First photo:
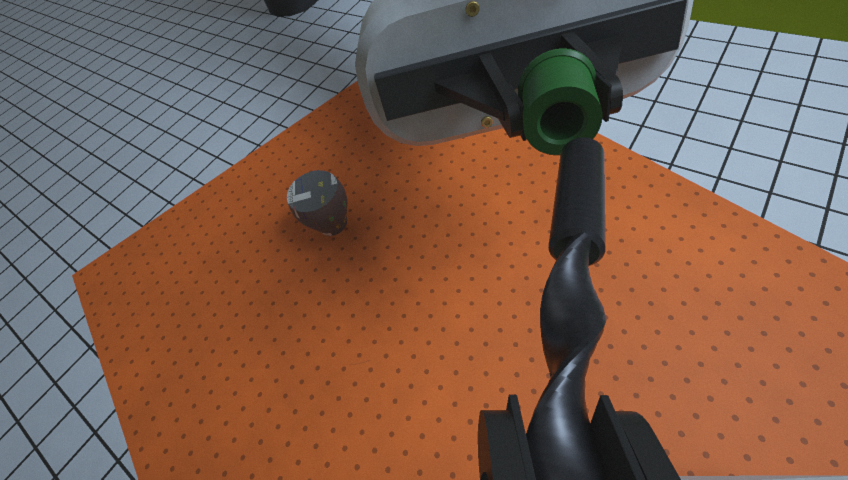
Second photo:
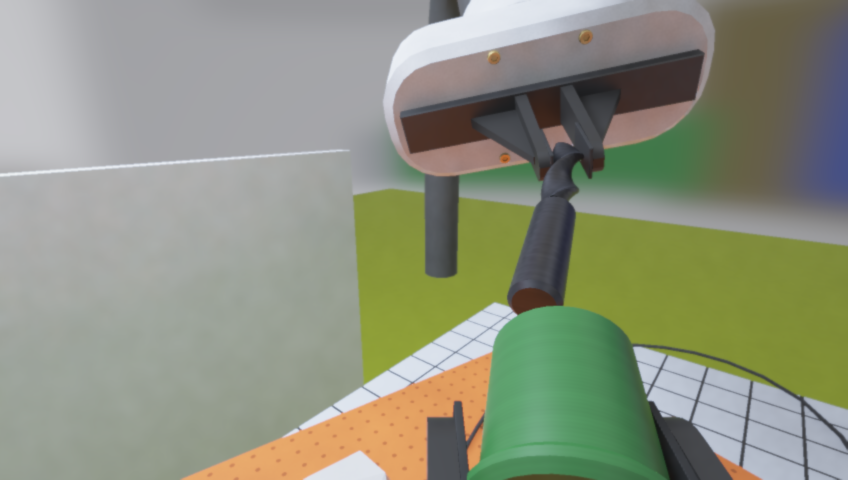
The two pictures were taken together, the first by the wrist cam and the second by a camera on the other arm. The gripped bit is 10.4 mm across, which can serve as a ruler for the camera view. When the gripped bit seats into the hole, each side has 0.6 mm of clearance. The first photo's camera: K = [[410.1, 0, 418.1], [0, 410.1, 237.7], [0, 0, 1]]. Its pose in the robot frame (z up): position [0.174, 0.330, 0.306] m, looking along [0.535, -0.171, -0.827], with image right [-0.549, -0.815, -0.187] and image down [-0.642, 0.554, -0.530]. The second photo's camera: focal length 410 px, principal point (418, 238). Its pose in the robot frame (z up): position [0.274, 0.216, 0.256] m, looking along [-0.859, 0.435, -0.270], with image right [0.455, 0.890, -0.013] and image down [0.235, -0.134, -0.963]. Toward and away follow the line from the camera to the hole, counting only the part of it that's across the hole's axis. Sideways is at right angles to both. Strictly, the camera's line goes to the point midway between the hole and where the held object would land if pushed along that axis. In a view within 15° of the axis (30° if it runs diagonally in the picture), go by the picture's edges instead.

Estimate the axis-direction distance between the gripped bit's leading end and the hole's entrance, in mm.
14.0 mm

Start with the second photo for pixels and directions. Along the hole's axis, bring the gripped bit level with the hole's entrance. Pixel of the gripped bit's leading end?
(533, 361)

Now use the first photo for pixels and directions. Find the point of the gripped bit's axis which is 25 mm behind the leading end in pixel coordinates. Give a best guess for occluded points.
(578, 214)

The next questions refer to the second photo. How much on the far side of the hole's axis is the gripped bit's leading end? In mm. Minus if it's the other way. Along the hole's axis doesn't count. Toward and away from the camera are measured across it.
1.0

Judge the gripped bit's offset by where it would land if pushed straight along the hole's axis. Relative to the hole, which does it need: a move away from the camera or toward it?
toward

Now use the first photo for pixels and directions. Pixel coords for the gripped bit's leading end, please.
(582, 153)

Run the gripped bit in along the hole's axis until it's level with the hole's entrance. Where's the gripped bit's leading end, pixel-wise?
(576, 127)

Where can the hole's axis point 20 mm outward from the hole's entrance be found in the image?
(568, 162)

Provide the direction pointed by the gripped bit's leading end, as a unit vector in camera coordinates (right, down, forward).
[0.31, -0.65, 0.69]

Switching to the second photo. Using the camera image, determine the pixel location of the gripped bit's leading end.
(533, 305)

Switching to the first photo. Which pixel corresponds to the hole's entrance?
(561, 123)

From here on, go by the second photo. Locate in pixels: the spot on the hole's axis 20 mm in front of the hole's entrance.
(555, 282)

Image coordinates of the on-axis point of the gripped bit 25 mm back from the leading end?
(549, 236)

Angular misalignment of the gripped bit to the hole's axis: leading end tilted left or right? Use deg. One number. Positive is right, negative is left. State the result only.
-8

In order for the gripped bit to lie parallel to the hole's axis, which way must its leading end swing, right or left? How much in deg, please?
Right, 8°

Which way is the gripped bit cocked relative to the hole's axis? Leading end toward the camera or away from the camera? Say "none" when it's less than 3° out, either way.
none

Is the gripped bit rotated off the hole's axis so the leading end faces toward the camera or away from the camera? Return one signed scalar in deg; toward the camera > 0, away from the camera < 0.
-1

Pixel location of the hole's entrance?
(560, 358)

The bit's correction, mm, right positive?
4.1 mm

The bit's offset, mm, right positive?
-4.1 mm
